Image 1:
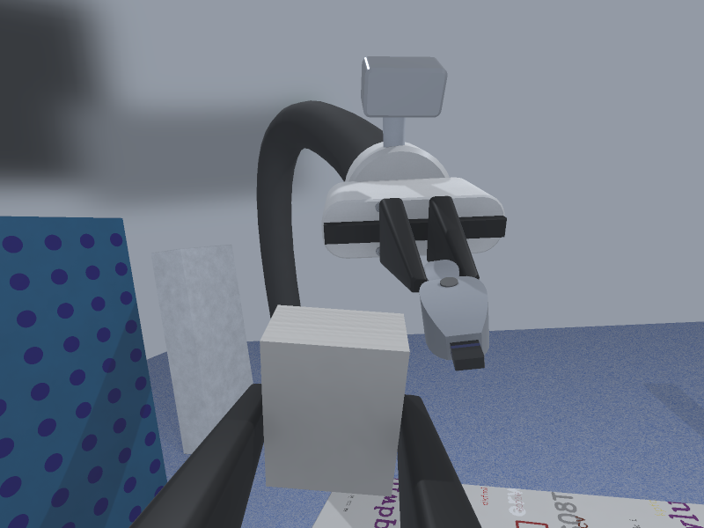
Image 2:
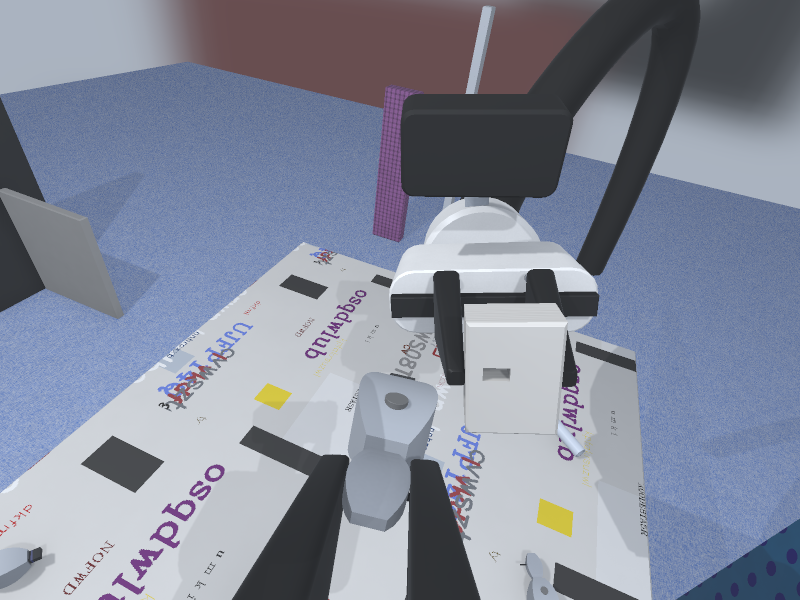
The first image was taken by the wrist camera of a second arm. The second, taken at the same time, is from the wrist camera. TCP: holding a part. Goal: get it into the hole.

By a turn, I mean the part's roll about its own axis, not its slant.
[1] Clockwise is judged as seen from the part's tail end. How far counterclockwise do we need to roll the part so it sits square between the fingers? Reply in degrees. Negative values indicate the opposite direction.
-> 9
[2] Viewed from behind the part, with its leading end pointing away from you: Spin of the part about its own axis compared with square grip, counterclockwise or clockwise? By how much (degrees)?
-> Clockwise, 9 degrees
